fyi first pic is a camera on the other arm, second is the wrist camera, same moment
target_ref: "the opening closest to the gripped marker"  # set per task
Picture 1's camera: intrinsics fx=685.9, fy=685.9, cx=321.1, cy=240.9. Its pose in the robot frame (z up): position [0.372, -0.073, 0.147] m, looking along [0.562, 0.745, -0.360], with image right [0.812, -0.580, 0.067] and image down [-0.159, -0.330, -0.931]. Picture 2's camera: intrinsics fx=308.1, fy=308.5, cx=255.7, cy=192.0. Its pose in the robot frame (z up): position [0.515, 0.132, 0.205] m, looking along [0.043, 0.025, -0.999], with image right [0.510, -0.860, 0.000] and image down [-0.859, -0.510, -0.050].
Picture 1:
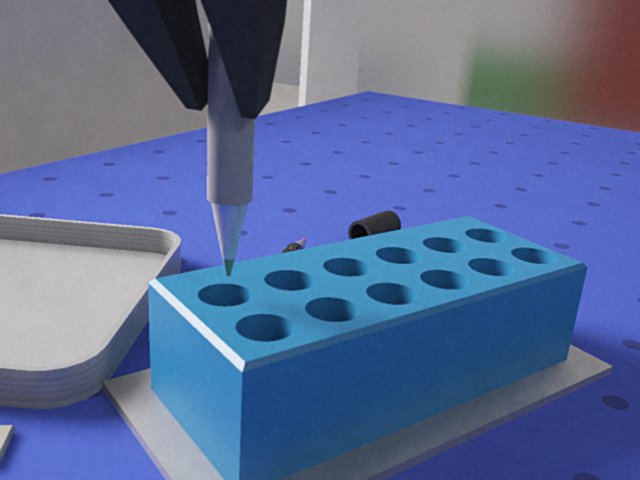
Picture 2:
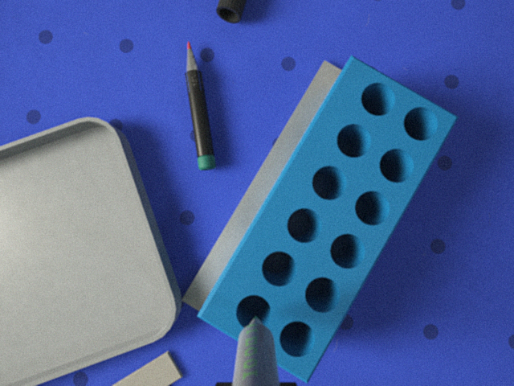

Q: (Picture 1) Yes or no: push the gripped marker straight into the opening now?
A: Yes. It's lined up and straight, so slide it straight in.
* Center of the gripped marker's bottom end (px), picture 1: [228, 275]
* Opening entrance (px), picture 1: [224, 294]
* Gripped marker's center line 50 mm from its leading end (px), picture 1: [231, 121]
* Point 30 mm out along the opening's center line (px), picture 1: [226, 207]
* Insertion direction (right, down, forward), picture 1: [-0.07, 0.93, 0.36]
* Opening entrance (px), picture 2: [253, 312]
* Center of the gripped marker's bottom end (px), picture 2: [256, 317]
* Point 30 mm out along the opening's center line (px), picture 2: [252, 338]
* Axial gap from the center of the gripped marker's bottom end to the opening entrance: 7.2 mm
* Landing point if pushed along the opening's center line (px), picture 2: [256, 312]
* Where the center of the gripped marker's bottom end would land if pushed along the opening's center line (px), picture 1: [228, 295]

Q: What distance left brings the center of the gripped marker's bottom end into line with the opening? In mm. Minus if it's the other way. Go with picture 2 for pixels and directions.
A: 1.3

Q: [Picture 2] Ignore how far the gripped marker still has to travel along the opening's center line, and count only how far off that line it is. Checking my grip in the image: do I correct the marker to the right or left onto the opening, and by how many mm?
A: Left, 1.3 mm
